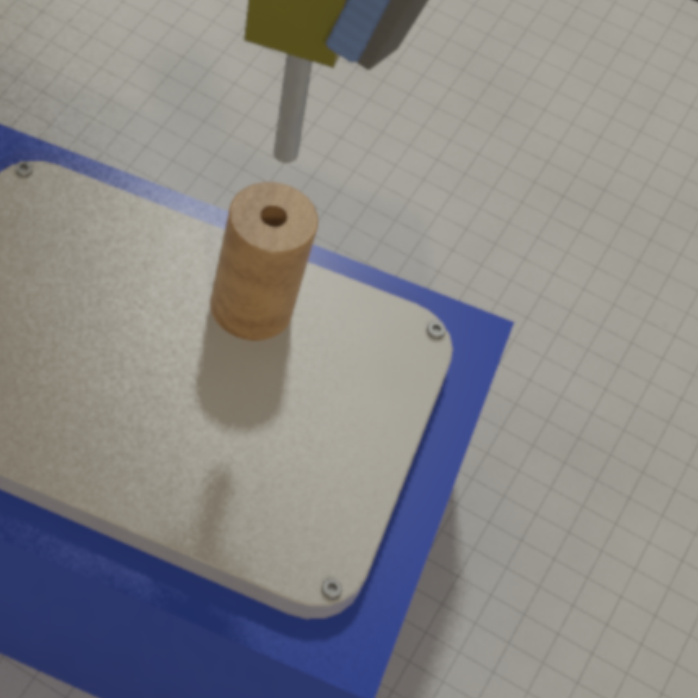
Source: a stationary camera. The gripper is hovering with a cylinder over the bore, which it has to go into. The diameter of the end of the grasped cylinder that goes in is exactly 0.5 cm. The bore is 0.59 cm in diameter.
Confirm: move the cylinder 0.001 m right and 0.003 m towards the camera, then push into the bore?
Not yet. That move goes the wrong way. Swing the cylinder's rear end 4° right, pivoting on its tip. Shift the cylinder 0.001 m right and 0.003 m away from the camera. Then guide it straight in.
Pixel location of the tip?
(285, 154)
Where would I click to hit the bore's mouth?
(273, 216)
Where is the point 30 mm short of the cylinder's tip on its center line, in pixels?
(301, 44)
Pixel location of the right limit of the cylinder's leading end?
(298, 157)
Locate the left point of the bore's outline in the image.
(260, 212)
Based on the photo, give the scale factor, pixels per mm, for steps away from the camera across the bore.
3.8
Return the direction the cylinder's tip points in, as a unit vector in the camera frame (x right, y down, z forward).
[0.01, 0.60, 0.80]
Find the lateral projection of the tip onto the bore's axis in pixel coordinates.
(291, 143)
